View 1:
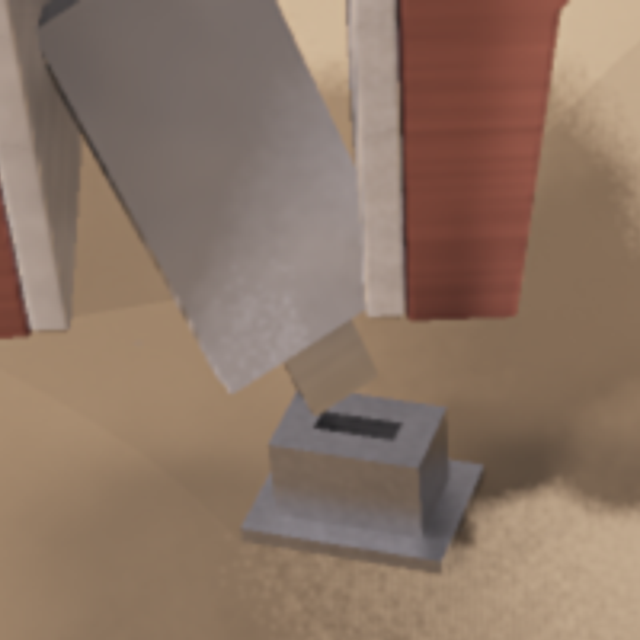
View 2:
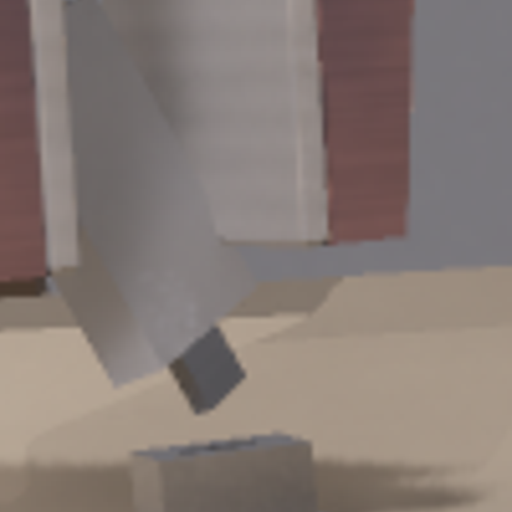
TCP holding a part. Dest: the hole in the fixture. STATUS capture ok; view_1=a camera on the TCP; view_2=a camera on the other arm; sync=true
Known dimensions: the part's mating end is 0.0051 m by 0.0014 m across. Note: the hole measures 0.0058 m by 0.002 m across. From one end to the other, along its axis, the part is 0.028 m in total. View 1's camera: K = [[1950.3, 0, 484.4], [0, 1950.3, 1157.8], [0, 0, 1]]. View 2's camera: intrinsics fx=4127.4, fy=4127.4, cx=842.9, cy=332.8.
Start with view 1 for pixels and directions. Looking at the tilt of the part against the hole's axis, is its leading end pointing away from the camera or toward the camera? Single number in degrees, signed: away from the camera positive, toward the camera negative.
-11

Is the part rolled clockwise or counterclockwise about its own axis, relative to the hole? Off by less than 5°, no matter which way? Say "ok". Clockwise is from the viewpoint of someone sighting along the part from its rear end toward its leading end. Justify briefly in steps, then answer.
Across its leading end, its midline runs from (311, 414) to (376, 373)
Matched to the hole, that would run from (312, 403) to (376, 384)
So it's rolled about 39° counterclockwise
=> Counterclockwise

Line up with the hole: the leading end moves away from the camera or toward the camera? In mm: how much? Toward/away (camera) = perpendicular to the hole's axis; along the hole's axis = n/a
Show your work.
View 1: leading end at (344, 394), hole at (357, 425)
View 2: leading end at (221, 396), hole at (220, 446)
Let g be the gap along the axis, d the offset away from view 1's camera, and s the offset to the right in view 1
s ≈ -0.7 mm
In view 1 it looks 2.0 mm out along the axis: 0.82 g + 0.57 d = 2.0
In view 2 it looks 0.4 mm across the axis (right is positive): -0.61 d + 0.8 s = 0.4
Solving: g = 3.5 mm, d = -1.6 mm
=> Away, 1.6 mm

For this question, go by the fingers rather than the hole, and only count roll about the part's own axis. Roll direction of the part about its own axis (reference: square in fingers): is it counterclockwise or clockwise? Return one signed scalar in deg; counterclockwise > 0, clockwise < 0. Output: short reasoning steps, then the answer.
Across its leading end, its midline runs from (311, 414) to (376, 373)
Square in the fingers, that would run from (309, 410) to (378, 377)
So it's rolled about 17° counterclockwise
=> +17

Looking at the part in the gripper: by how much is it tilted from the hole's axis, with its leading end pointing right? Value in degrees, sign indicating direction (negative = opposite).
+22

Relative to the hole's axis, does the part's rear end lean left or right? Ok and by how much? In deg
Left, 22°
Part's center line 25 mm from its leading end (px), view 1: (147, 11)
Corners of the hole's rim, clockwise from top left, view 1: (322, 410), (402, 423), (393, 441), (313, 428)
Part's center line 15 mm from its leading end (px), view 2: (112, 202)
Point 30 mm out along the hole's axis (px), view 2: (181, 2)
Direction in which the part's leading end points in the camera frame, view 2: [0.45, 0.86, 0.25]
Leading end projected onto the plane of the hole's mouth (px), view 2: (226, 449)
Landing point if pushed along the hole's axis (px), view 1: (348, 440)

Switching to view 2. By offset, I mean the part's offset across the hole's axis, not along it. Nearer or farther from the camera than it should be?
nearer
